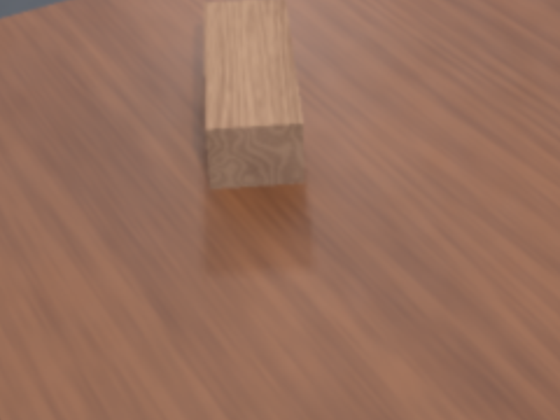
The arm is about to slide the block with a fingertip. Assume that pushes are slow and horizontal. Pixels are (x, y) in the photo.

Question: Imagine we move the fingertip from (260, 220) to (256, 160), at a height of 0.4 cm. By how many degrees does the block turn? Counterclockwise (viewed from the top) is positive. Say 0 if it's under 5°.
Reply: 0
